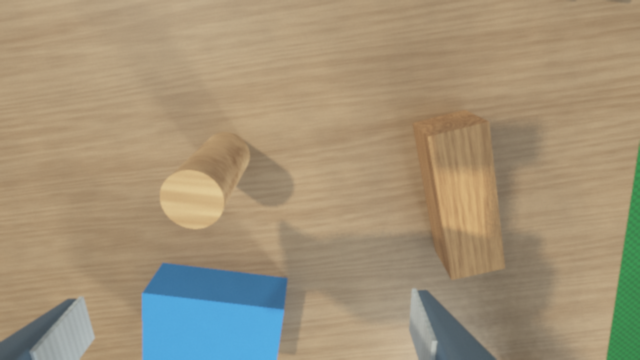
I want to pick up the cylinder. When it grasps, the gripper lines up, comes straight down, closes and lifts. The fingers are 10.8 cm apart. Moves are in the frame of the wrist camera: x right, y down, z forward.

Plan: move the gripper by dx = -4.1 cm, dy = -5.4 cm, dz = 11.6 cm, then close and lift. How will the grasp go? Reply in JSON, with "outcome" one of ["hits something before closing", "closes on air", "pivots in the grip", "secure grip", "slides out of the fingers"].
{"outcome": "secure grip"}

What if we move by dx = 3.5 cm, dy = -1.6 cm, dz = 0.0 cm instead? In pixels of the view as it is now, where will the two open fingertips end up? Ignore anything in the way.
(195, 269) and (515, 261)

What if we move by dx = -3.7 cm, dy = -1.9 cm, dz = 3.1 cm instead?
(45, 246) and (304, 240)

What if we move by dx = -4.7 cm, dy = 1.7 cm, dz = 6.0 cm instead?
(65, 308) and (286, 303)

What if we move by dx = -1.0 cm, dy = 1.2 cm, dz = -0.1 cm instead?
(58, 353) and (380, 345)

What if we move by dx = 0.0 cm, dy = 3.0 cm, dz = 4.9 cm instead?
(152, 345) and (385, 339)

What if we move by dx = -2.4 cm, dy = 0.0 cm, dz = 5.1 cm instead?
(102, 278) and (332, 272)

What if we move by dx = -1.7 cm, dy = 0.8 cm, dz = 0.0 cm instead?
(39, 341) and (360, 333)
